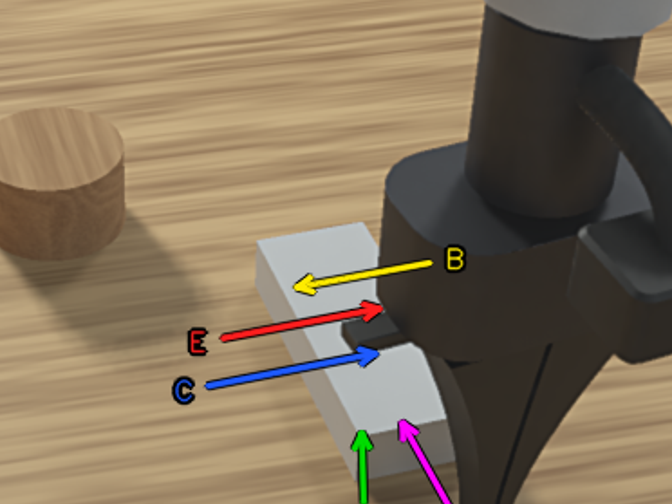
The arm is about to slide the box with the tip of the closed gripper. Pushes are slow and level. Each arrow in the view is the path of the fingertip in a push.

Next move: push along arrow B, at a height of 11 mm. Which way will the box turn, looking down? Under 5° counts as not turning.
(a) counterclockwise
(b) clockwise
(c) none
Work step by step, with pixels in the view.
The push goes from (429, 262) to (297, 287).
In the view, it goes mostly left.
The center of mass is at (359, 344).
The push's line passes above the center of mass.
Pushing left, above the center of mass, turns it counterclockwise.
Answer: a
